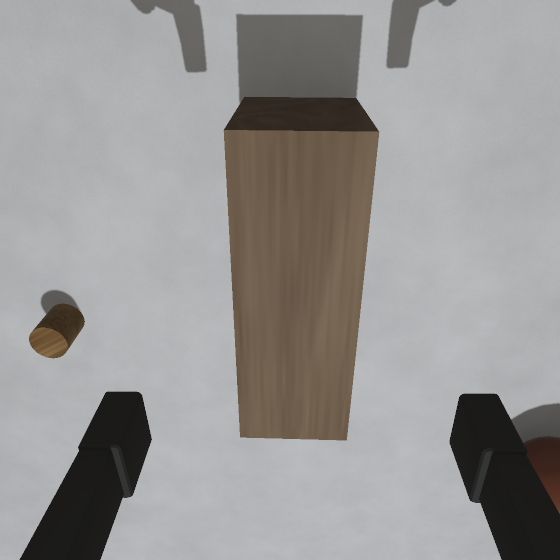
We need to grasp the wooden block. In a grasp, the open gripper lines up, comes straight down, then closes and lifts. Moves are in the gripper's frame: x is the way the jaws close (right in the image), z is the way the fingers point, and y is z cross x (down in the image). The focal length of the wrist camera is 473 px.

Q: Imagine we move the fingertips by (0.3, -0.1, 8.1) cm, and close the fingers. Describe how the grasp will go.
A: The fingers miss it, and close on air.

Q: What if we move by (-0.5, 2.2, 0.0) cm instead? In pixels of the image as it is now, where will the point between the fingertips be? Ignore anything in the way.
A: (280, 471)

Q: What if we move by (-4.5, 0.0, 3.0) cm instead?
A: (163, 348)

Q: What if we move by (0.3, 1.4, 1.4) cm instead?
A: (307, 418)

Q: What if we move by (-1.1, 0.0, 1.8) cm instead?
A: (263, 372)

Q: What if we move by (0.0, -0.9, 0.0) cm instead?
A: (298, 391)

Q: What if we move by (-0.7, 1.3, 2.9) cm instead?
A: (277, 382)

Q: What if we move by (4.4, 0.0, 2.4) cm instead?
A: (439, 361)

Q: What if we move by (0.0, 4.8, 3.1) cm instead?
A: (298, 450)
